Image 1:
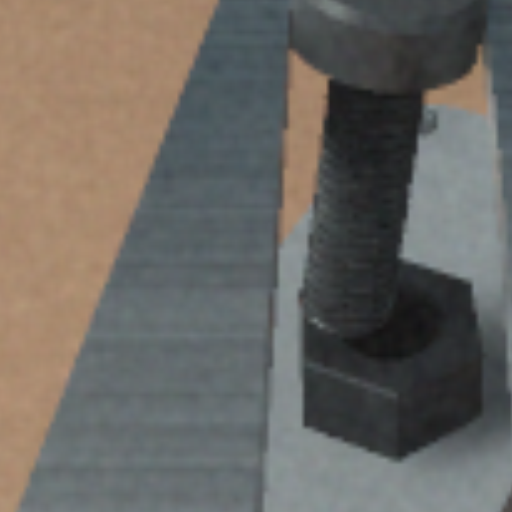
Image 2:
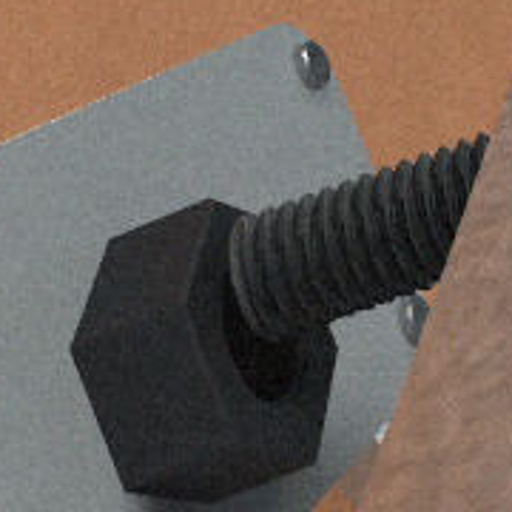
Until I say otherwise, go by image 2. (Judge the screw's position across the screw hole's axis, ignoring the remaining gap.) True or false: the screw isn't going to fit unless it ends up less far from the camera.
False
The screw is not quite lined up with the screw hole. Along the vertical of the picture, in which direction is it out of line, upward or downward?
Upward
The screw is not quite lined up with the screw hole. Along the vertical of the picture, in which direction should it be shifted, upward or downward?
Downward
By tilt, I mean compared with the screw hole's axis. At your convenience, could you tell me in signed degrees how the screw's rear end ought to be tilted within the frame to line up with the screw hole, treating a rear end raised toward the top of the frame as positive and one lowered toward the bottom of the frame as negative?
+3°
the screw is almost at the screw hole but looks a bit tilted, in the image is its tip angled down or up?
its tip is angled up.
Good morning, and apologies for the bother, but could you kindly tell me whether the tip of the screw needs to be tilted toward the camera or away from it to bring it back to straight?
Away
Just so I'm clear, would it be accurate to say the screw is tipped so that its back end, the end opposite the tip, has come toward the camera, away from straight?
No
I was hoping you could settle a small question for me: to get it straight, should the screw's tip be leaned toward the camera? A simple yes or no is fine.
No
